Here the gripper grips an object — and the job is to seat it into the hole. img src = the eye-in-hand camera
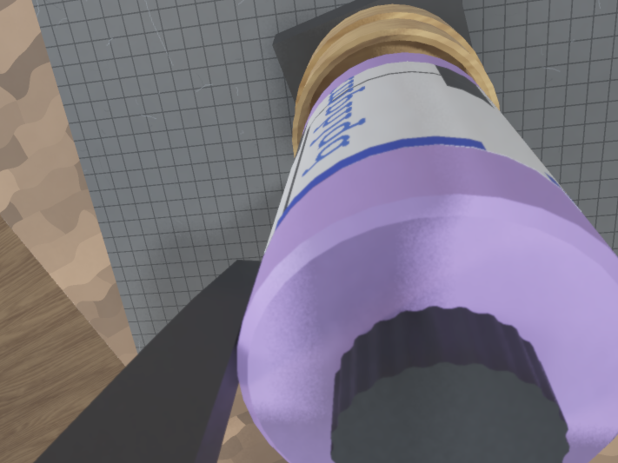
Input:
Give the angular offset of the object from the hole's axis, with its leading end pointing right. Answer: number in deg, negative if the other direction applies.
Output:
0
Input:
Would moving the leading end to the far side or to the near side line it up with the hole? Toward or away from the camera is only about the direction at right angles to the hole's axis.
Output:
far side
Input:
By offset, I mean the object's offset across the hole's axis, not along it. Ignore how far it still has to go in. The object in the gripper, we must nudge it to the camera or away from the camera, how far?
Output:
Away from the camera, 1.1 mm.
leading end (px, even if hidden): [397, 154]
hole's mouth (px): [394, 140]
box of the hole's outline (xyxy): [302, 41, 489, 223]
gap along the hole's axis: 19.2 mm
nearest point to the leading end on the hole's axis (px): [397, 158]
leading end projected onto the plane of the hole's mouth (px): [394, 137]
